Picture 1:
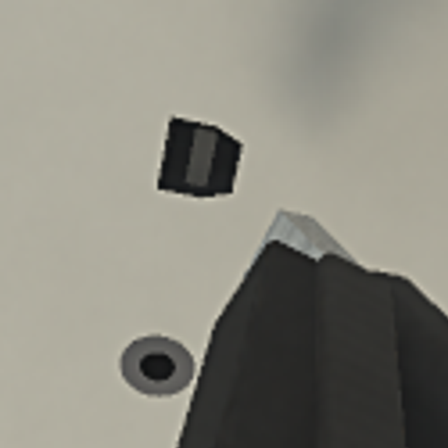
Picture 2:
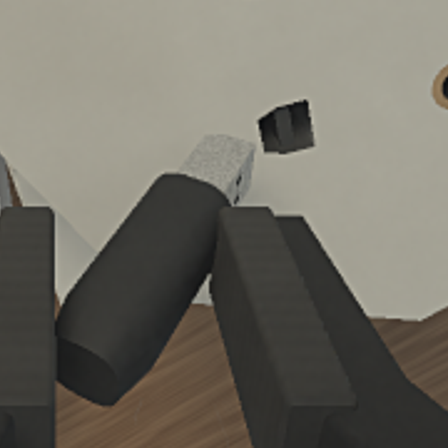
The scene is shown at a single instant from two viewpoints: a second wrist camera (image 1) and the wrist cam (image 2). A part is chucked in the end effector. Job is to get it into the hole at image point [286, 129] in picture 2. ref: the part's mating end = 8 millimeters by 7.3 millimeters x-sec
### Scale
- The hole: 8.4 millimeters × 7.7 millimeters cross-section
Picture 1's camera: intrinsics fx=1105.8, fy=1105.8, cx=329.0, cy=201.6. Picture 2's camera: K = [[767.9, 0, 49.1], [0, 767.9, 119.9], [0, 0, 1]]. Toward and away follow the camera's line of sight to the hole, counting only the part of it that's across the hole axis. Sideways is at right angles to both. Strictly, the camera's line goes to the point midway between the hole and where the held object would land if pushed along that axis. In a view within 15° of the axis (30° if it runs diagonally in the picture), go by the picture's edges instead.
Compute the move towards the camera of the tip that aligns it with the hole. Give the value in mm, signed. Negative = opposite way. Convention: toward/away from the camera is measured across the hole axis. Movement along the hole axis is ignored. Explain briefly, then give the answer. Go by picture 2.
Picture 2: tip at (228, 157), hole at (286, 129)
Picture 1: tip at (286, 248), hole at (200, 161)
Let g be the gap along the axis, d the offset away from picture 2's camera, and s the offset to the right in picture 2
s ≈ -9.1 mm
In picture 2 it looks -0.3 mm out along the axis: 0.54 g + 0.84 d + 0.06 s = -0.3
In picture 1 it looks 6.3 mm out along the axis: 0.44 g - 0.87 d + 0.21 s = 6.3
Solving: g = 8.5 mm, d = -5.2 mm
So: -5.2

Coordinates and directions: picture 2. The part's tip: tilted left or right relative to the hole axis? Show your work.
Tip at (228, 157)
30 mm back along its center line: (128, 302)
If it were straight, that would be at (286, 300)
The difference has a component of 146.2 px left
At about 9.03 px/mm, that's 146.2 / 9.03 = 16.2 mm
Its back end leans asin(16.2 / 30) = 33° that way, so its tip points right
So: right

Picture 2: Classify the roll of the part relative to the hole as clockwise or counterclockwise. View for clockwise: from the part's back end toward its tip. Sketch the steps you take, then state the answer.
Across its tip, its midline runs from (203, 149) to (253, 165)
Matched to the hole, that would run from (204, 156) to (252, 159)
So it's rolled about 17° clockwise
So: clockwise
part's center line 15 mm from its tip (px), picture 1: (373, 340)
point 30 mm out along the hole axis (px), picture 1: (160, 327)
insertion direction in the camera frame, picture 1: [0.00, -0.46, 0.89]
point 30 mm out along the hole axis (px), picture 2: (356, 252)
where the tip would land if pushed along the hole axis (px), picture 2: (216, 129)
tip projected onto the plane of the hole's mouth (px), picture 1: (289, 208)
